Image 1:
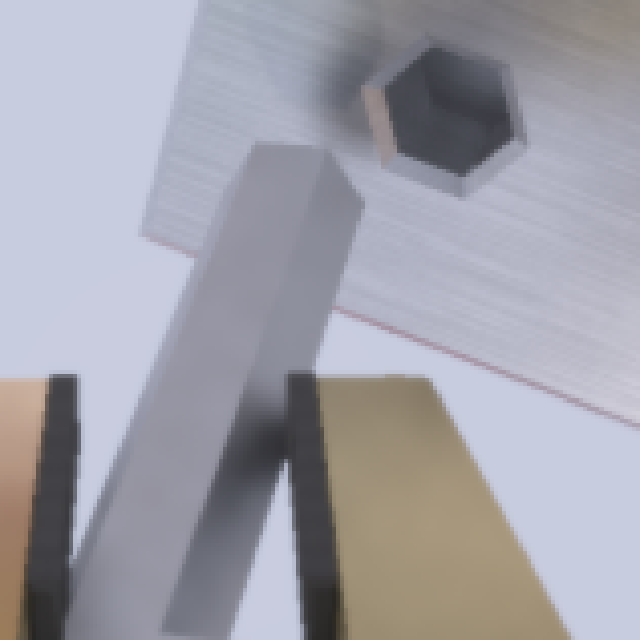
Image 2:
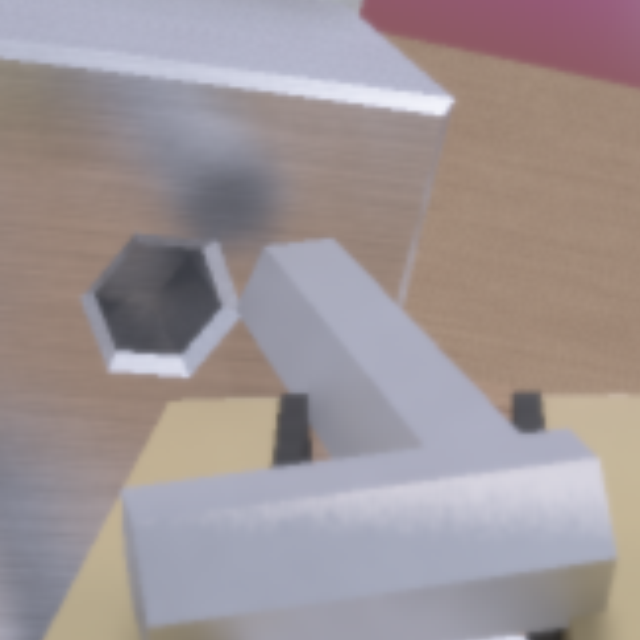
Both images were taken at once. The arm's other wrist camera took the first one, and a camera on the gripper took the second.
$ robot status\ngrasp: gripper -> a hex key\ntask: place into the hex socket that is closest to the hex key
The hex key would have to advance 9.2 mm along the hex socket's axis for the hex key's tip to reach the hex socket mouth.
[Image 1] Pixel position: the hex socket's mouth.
(444, 118)

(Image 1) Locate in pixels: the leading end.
(295, 193)

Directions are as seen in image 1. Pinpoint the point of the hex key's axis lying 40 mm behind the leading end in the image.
(154, 587)

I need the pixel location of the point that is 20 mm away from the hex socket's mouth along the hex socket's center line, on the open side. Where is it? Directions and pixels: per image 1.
(373, 226)

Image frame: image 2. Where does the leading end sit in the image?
(301, 298)

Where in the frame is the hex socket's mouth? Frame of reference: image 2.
(162, 306)

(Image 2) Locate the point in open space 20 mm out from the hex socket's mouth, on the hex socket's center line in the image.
(231, 422)

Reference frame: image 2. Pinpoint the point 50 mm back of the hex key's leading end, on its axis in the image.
(490, 536)

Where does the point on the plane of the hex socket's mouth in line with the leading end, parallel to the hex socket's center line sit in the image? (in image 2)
(266, 251)

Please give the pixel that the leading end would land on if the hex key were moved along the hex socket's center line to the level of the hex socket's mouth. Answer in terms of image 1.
(331, 145)

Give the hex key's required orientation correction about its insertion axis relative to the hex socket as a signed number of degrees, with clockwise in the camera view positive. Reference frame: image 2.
15°

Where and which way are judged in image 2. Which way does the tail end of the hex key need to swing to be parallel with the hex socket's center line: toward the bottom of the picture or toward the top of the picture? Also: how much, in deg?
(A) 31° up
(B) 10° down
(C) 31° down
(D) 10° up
B

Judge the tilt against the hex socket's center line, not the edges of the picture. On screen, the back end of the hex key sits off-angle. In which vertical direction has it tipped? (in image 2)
Up

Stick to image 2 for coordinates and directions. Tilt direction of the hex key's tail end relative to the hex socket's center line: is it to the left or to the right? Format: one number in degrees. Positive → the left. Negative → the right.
5

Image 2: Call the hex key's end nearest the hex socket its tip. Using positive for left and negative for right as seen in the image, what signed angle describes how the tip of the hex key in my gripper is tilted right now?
-5°

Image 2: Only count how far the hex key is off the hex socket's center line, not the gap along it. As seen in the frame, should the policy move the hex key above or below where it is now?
Below

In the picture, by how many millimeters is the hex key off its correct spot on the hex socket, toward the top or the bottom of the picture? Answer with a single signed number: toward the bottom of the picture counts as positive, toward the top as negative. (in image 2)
-3.2 mm
